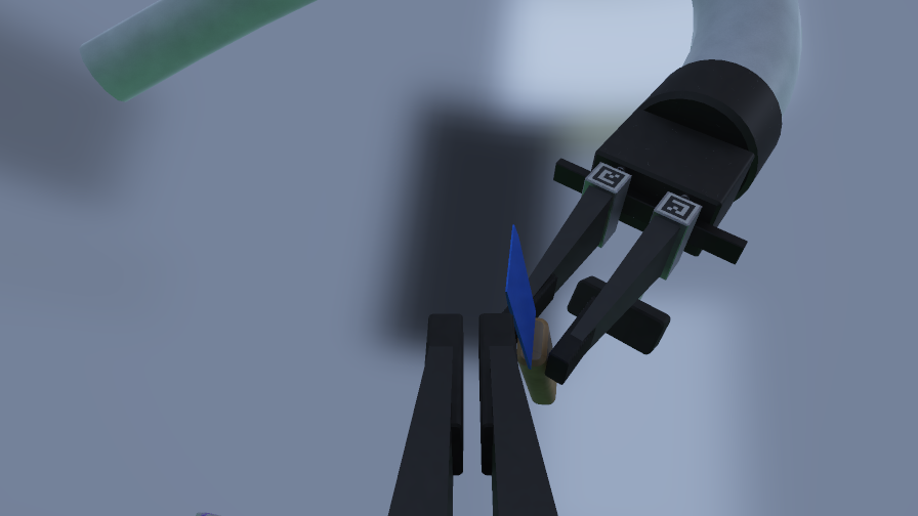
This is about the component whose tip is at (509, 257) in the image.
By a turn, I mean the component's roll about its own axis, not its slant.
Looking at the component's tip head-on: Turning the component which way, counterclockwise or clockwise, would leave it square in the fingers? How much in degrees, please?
Clockwise, 28 degrees
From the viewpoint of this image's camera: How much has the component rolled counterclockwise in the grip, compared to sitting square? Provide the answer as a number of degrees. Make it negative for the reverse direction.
28
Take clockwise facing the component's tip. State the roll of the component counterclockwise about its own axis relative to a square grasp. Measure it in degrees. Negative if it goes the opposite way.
28
